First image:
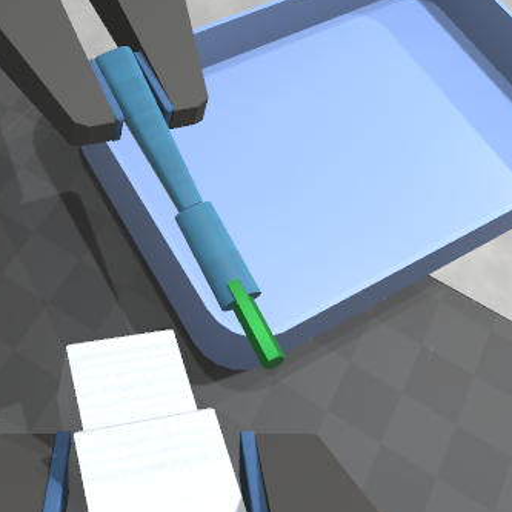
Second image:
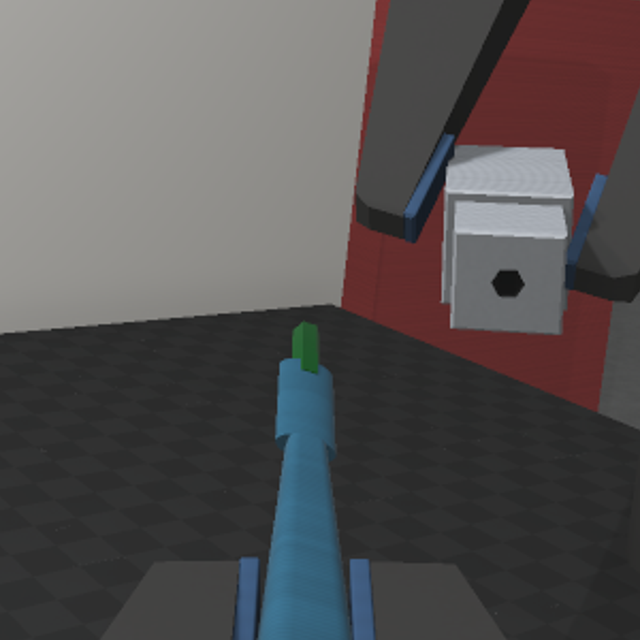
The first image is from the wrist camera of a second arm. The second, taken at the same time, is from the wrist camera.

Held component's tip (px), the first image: (274, 363)
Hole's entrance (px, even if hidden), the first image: (113, 362)
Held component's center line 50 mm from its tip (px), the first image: (146, 123)
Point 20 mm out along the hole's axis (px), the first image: (83, 239)
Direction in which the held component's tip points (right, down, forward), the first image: [0.38, 0.66, -0.65]
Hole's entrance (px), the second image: (507, 283)
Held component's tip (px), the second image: (306, 333)
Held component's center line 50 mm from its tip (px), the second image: (304, 564)
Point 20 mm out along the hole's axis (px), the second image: (511, 350)
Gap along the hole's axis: 0.4 mm
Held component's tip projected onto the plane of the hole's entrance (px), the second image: (306, 332)
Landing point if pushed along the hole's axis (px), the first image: (275, 365)
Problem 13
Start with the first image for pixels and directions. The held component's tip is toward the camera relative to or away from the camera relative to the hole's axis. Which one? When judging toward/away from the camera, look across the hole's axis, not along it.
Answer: Away
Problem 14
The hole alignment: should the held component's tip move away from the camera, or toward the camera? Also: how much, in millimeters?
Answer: Toward, 16.2 mm
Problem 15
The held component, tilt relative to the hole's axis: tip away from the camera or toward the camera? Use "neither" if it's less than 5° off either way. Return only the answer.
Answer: neither
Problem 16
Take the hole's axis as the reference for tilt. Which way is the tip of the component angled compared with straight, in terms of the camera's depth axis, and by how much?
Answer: Away from the camera, 2.1°
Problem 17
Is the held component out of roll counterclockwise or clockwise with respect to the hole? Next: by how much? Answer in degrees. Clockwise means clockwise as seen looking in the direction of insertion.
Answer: Clockwise, 17.5°
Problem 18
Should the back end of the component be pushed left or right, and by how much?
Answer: Right, 7.4°
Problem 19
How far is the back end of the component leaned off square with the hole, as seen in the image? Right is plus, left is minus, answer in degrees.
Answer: -7.4°
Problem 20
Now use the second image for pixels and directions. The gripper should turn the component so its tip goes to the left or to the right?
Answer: So the tip goes to the right.
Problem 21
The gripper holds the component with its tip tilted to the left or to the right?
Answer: The tip is tilted to the left.
